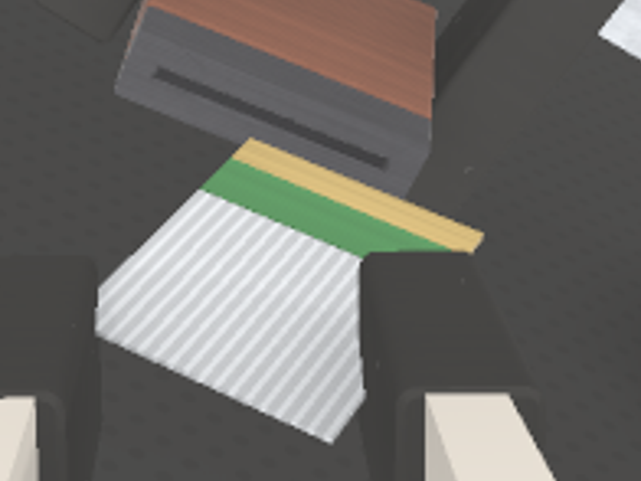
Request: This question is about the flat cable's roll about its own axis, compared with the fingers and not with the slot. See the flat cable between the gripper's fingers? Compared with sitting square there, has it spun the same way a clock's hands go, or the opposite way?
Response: It has spun the same way as a clock's hands, by 11°.
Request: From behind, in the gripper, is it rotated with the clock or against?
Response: with
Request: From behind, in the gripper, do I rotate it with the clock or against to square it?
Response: against
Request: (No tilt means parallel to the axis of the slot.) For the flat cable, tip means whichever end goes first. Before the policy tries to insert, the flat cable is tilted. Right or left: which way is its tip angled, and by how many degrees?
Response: Right, 20 degrees
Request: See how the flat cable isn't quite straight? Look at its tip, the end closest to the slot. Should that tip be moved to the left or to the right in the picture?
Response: Left
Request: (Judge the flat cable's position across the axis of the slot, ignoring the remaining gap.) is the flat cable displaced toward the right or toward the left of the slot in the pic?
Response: toward the right
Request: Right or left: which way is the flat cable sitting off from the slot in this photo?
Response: right
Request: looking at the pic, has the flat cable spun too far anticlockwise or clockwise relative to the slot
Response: anticlockwise
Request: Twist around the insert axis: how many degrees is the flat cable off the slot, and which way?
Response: 12°, counterclockwise
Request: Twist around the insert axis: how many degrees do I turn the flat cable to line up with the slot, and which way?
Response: 12°, clockwise
